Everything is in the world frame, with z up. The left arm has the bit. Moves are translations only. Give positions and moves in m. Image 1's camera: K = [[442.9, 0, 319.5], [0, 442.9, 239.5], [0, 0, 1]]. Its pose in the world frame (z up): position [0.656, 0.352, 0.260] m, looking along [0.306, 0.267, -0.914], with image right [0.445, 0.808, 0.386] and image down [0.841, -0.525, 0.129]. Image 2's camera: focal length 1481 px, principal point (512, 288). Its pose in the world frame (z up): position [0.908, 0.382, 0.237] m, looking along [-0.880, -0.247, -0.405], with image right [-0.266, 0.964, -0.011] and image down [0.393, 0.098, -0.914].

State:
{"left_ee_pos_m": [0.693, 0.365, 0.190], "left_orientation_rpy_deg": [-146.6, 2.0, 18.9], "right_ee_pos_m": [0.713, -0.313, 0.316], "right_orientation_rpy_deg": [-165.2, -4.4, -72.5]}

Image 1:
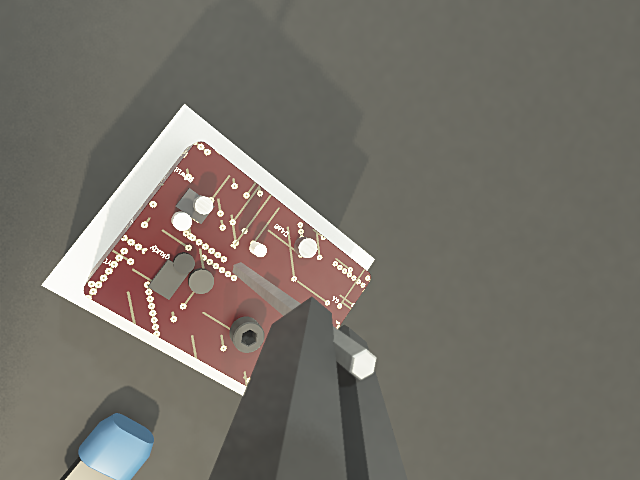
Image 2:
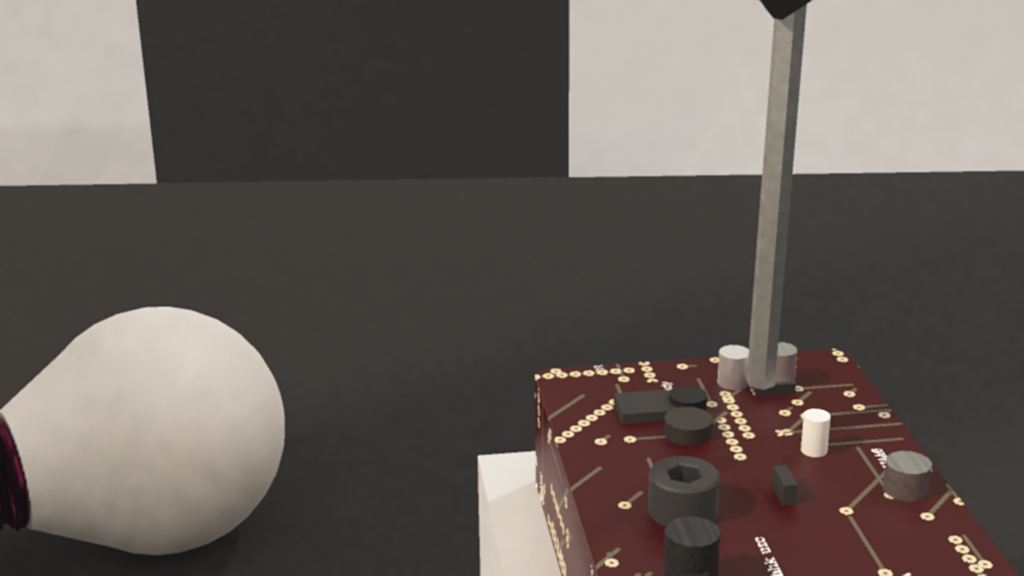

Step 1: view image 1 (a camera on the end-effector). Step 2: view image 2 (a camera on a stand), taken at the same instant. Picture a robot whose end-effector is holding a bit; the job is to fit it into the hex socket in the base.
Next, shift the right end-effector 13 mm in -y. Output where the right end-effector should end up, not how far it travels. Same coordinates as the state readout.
[0.713, -0.326, 0.316]
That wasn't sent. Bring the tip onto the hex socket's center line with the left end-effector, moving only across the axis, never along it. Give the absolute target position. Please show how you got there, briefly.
Now at [0.693, 0.365, 0.190]
Move by [0.023, -0.008, 0.000]
x: 0.693 + 0.023 = 0.716
y: 0.365 - 0.008 = 0.357
z: 0.190 + 0.000 = 0.190
Answer: [0.716, 0.357, 0.190]
